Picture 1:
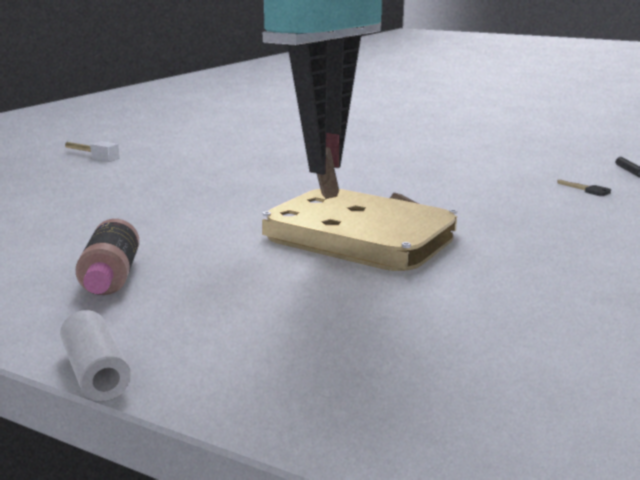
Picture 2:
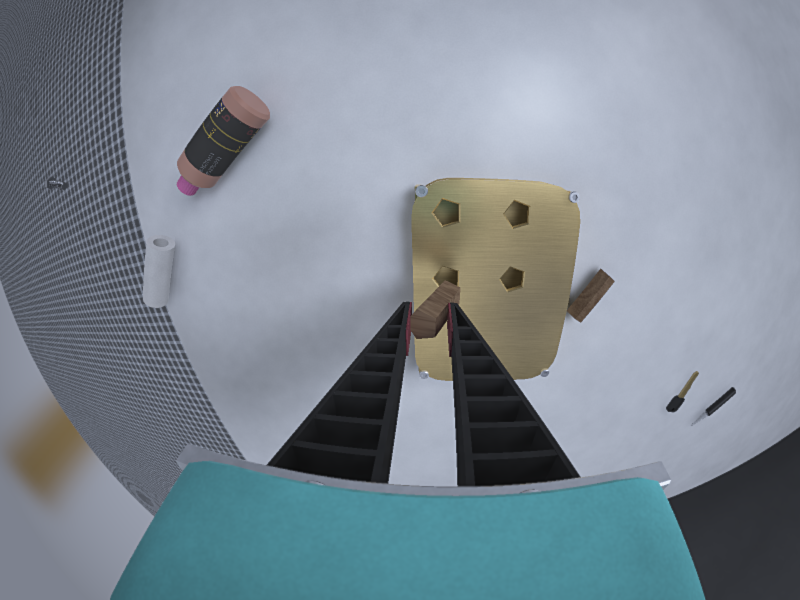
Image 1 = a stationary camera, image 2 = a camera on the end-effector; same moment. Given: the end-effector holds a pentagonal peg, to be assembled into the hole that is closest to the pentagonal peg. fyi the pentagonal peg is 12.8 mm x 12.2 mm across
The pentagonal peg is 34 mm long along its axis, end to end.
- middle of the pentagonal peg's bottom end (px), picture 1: (330, 193)
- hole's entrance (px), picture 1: (331, 222)
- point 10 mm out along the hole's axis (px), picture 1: (331, 208)
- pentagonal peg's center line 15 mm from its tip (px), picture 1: (326, 175)
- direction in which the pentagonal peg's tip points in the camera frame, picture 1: [0.21, 0.78, 0.60]
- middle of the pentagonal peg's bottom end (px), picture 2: (448, 293)
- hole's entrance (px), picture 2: (446, 279)
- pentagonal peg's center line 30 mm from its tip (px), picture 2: (425, 321)
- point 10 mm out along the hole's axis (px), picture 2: (447, 286)
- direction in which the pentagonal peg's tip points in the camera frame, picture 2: [0.43, -0.37, 0.83]
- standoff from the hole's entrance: 20.6 mm
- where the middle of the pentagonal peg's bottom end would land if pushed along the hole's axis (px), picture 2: (446, 277)
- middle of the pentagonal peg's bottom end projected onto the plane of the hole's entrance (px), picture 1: (330, 222)

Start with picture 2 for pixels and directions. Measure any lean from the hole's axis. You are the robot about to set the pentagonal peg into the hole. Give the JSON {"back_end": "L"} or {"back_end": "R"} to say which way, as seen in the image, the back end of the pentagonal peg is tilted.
{"back_end": "L"}

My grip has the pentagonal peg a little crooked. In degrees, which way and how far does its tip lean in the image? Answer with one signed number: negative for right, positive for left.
-19.4°

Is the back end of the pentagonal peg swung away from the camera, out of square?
No

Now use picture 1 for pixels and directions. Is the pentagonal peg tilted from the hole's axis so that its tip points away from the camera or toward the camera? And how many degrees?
away, 16.1 degrees

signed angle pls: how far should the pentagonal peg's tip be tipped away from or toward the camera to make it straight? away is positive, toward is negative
-16.1°
